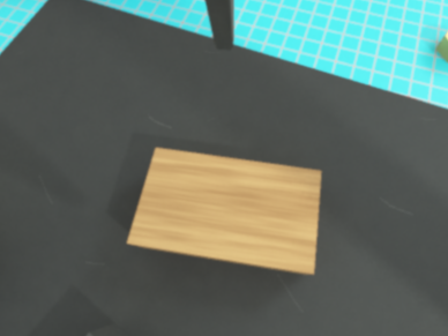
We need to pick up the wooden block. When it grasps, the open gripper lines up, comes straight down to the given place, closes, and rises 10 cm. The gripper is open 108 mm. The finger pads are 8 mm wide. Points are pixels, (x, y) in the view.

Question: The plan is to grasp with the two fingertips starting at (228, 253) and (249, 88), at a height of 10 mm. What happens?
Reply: A finger hits the wooden block on the way in.
